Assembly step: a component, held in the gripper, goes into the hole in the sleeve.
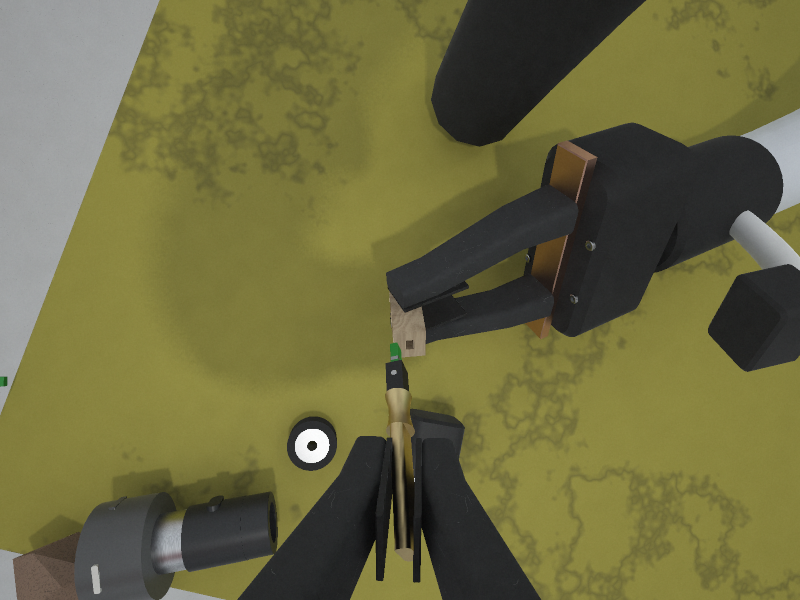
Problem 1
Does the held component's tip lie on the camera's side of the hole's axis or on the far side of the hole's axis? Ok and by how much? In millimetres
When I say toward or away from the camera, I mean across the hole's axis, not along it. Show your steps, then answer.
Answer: Tip at (395, 347), hole at (409, 345)
Gap along the axis ≈ 18.3 mm
Pushed straight in, it lands at (391, 311)
Its miss has a component of 35.9 px towards the camera
Scale that way ≈ 1.67 px/mm
Offset = 35.9 / 1.67 = 21.5 mm
Final answer: 21.5 mm to the camera's side
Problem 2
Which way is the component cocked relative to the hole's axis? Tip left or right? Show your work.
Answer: Tip at (395, 347)
50 mm back along its center line: (403, 486)
If it were straight, that would be at (410, 483)
The difference has a component of 6.7 px left
At about 3.57 px/mm, that's 6.7 / 3.57 = 1.9 mm
Its rear end leans asin(1.9 / 50) = 2° that way, so its tip points right
Final answer: Right
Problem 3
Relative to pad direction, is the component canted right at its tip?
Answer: No
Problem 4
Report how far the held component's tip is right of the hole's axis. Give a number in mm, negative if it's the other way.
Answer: -5.6
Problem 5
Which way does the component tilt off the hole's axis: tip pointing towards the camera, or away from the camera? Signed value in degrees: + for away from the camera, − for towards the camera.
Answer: -1
